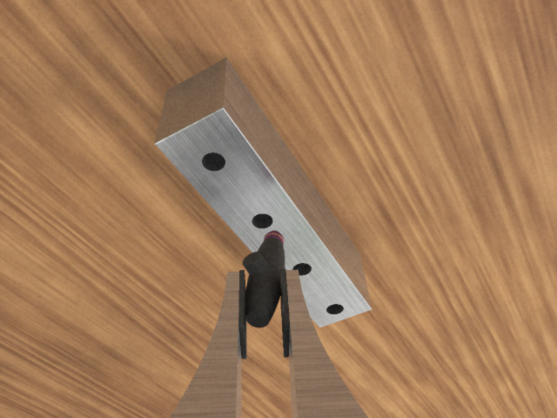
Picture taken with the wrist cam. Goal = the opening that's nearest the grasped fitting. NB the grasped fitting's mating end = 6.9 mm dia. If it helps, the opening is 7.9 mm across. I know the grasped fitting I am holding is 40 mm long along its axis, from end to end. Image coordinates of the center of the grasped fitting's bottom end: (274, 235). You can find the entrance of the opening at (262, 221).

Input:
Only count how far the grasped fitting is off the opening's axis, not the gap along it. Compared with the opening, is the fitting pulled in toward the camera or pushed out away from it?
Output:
Pulled in

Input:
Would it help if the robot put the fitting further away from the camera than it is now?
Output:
Yes

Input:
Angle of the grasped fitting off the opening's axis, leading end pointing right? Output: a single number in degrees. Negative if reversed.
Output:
9

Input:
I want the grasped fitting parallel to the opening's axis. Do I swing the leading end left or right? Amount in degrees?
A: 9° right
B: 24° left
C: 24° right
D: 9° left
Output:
D

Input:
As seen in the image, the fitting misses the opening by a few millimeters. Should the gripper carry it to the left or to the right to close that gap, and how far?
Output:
To the left, 4 mm

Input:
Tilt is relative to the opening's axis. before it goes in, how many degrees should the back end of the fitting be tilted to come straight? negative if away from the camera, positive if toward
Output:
-11°

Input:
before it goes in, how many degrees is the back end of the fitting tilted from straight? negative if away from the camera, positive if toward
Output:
+11°
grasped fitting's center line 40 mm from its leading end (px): (258, 318)
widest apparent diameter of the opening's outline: 21 px
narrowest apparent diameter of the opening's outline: 15 px
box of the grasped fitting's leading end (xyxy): [268, 230, 281, 241]
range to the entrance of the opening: 19.3 cm
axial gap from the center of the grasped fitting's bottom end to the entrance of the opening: 15 mm
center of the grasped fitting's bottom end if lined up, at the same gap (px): (263, 251)
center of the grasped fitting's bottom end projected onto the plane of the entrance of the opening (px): (273, 206)
